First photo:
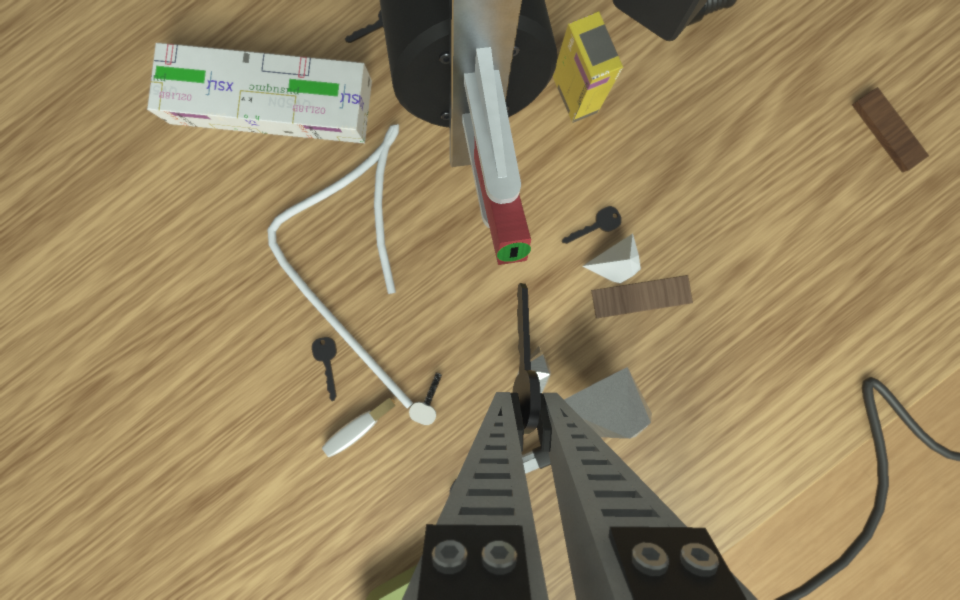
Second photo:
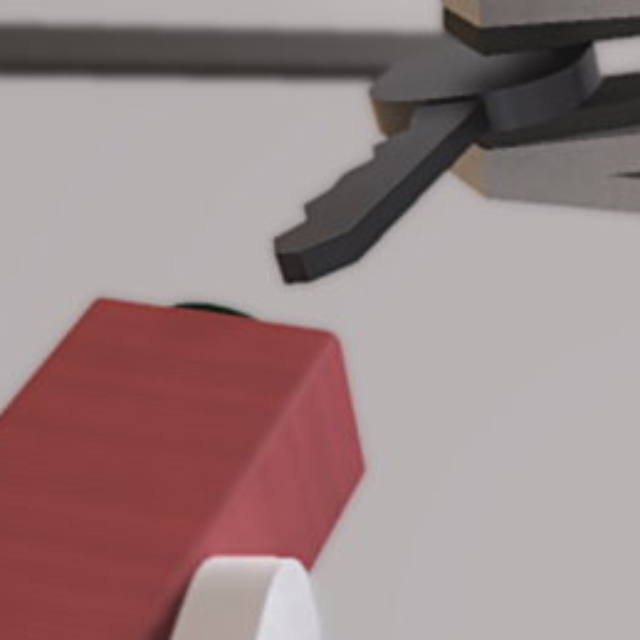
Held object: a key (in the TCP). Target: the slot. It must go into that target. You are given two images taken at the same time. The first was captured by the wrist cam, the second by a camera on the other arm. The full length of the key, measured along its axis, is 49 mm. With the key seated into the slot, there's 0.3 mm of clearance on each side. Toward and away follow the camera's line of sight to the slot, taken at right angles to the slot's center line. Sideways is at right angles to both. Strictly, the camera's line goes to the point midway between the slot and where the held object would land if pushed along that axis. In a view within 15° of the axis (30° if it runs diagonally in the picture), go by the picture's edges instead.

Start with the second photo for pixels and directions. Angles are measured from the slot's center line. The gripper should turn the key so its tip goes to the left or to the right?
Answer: So the tip goes to the right.
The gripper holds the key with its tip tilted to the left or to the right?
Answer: The tip is tilted to the left.
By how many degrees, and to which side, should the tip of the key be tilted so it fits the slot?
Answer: 6° to the right
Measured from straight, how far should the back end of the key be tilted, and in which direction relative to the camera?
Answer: 9°, toward the camera
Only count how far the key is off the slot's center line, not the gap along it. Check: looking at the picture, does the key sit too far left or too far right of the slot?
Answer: Too far left
